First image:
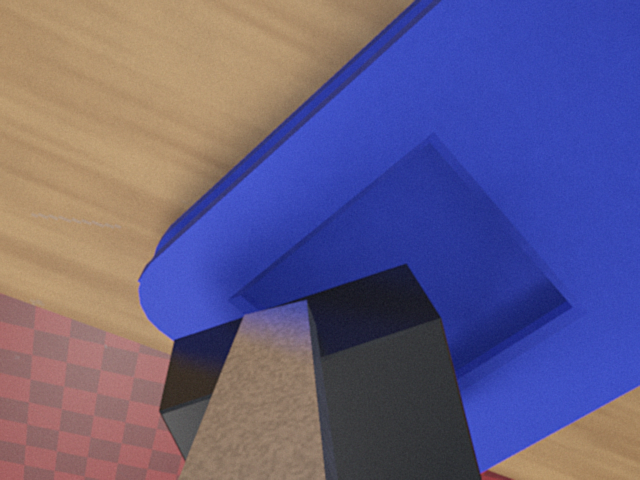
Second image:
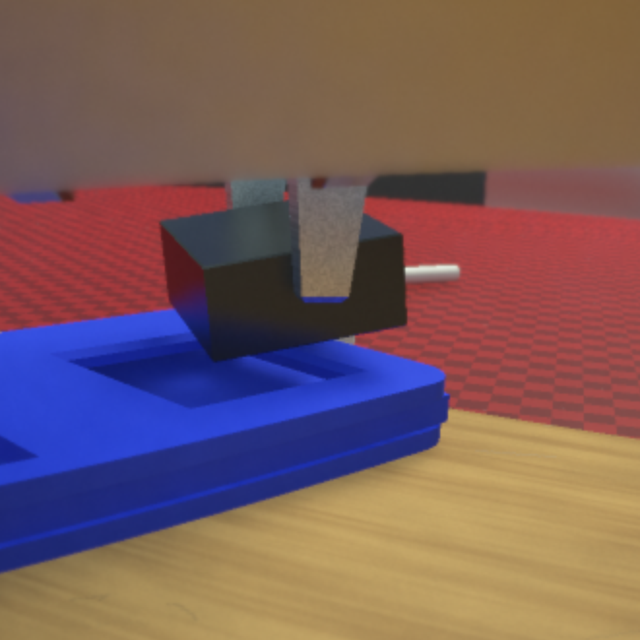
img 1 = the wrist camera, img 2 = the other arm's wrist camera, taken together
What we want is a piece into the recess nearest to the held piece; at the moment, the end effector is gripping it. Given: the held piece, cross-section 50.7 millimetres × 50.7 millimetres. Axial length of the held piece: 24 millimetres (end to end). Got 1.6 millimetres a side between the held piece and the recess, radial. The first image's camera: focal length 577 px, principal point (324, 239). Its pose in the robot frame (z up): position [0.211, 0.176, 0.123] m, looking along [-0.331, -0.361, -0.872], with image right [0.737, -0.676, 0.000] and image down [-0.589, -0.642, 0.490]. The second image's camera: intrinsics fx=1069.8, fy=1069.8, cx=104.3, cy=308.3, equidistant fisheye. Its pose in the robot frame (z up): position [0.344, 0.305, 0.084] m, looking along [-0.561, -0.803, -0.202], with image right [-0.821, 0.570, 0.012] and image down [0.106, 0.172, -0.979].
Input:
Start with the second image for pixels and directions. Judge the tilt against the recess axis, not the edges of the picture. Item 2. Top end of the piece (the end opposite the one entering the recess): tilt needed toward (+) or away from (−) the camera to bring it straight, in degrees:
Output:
-8°

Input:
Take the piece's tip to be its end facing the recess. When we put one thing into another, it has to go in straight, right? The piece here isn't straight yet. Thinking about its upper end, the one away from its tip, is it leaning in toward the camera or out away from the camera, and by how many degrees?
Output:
In toward the camera, 8 degrees.

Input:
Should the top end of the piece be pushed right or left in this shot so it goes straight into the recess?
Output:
Right.

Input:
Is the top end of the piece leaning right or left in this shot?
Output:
Left.

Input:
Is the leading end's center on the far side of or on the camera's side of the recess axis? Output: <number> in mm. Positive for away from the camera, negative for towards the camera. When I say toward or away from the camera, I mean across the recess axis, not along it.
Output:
17.2

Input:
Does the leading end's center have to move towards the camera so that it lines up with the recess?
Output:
Yes

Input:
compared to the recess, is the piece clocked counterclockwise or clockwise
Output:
clockwise

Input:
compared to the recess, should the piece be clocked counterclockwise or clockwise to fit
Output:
counterclockwise

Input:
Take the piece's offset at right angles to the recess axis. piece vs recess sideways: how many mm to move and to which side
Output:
18.9 mm, left

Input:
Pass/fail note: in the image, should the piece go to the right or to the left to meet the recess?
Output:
To the left
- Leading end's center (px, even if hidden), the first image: (325, 394)
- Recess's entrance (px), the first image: (409, 306)
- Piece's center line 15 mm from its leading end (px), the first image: (334, 440)
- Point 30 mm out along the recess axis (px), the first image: (430, 405)
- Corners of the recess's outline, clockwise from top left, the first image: (239, 300), (431, 145), (576, 312), (392, 427)
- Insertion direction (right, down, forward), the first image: [0.00, -0.49, 0.87]
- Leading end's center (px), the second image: (281, 313)
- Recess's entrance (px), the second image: (206, 362)
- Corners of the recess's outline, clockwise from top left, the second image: (58, 354), (217, 329), (357, 370), (191, 405)
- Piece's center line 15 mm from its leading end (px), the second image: (276, 259)
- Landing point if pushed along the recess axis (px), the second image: (279, 349)
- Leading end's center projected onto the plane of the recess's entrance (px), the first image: (324, 364)

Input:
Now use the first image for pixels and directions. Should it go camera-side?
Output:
Yes.

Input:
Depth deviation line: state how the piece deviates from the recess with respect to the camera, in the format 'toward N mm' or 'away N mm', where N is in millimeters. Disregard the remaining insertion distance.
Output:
away 14.9 mm

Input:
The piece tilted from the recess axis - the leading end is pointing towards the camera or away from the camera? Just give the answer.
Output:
Away

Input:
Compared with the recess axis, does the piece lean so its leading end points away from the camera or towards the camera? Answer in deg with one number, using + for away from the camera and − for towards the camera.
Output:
7
